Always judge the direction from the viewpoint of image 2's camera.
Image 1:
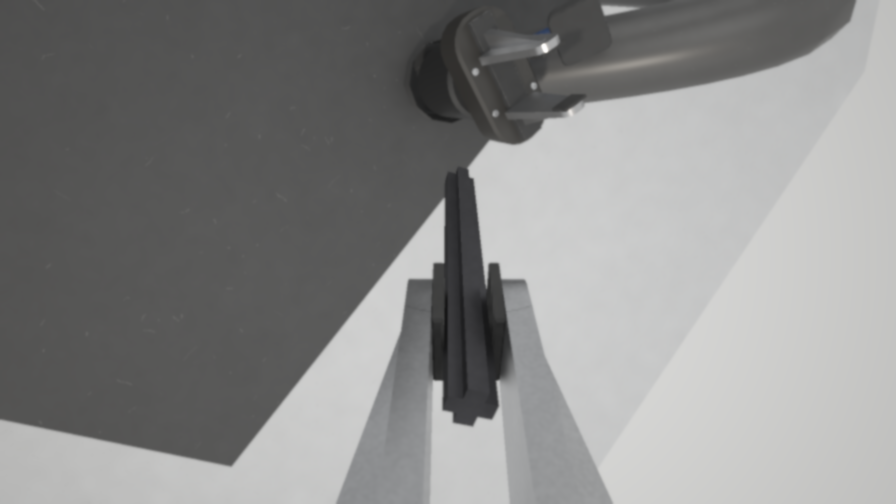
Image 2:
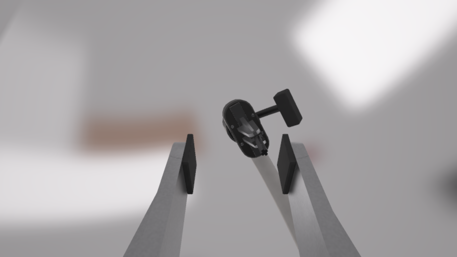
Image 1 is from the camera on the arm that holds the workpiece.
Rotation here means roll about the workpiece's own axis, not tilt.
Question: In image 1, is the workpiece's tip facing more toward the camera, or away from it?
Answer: away
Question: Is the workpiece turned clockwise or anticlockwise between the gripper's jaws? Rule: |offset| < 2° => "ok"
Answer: anticlockwise
